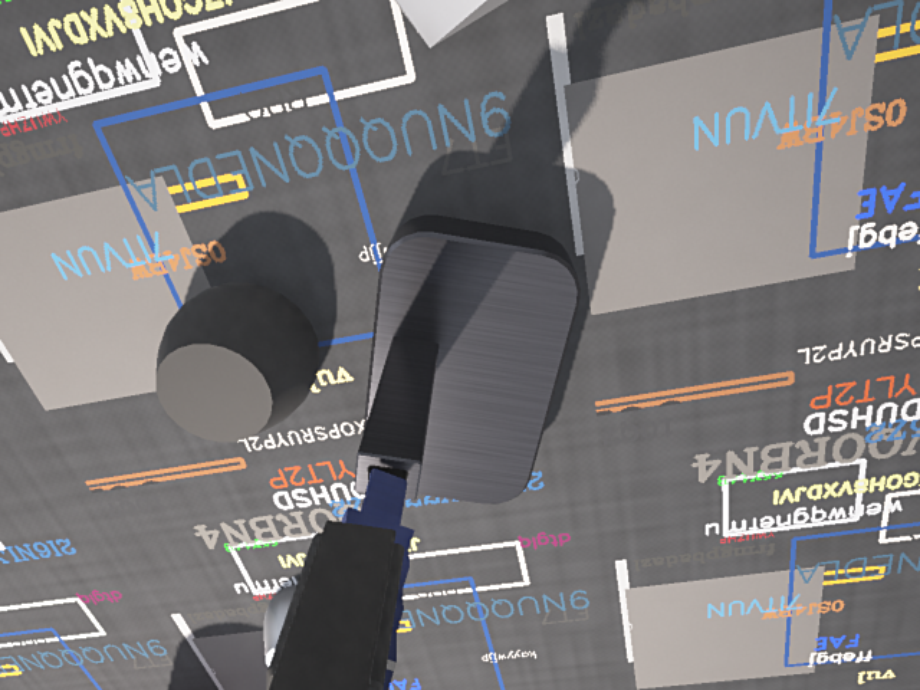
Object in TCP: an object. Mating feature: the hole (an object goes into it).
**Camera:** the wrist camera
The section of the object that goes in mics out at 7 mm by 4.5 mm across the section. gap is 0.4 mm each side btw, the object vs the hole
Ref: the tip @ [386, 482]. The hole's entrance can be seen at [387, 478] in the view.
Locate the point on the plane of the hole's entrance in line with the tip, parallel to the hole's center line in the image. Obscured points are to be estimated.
[388, 472]

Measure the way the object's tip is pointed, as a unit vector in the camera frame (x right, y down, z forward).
[0.03, -0.46, 0.89]

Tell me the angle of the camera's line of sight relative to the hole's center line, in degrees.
41°

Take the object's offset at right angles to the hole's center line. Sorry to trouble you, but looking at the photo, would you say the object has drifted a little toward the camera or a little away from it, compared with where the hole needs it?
toward

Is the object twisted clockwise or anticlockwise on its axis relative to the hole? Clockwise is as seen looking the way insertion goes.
clockwise

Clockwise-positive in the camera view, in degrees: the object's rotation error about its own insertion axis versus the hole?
15°

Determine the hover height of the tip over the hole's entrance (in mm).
2.9 mm

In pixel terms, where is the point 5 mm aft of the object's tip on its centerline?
[382, 501]
